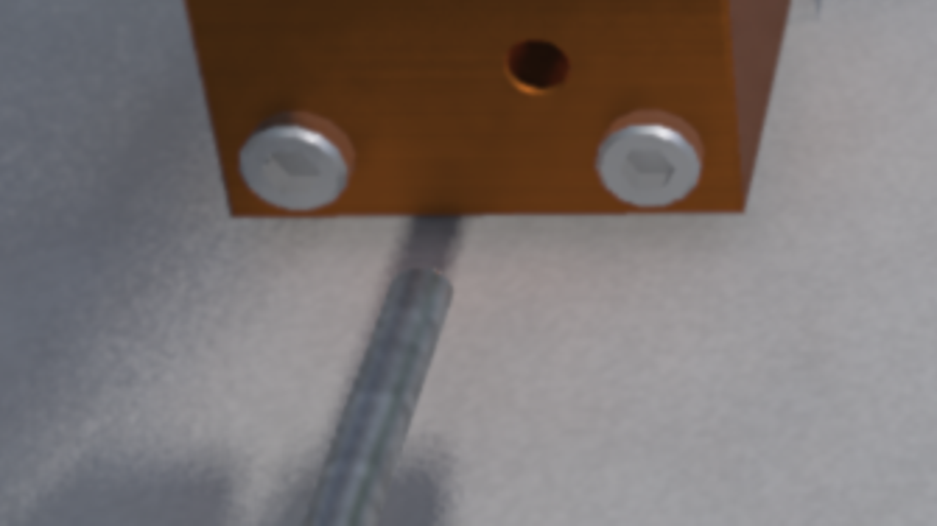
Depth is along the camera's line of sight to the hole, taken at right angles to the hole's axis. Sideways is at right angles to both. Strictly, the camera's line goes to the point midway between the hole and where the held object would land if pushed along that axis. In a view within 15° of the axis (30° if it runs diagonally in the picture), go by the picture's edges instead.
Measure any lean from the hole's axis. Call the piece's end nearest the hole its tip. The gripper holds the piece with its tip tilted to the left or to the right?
The tip is tilted to the left.

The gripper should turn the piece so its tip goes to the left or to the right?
So the tip goes to the right.

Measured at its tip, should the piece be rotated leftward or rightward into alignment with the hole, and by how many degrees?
Rightward, 3°

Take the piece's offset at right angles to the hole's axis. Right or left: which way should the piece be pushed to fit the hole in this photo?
It should be pushed to the right.

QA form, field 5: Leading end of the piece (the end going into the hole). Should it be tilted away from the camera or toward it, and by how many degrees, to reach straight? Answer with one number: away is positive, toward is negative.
6°

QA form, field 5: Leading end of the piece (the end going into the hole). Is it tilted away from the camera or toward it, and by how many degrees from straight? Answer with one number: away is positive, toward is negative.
-6°

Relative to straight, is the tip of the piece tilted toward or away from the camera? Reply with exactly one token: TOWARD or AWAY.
TOWARD

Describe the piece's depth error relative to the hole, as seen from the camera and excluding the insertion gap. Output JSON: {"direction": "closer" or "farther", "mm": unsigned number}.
{"direction": "farther", "mm": 6}

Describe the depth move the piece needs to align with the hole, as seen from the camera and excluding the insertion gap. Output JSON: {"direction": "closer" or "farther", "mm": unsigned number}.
{"direction": "closer", "mm": 6}

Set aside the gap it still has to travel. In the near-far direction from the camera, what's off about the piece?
It's too far from the camera.
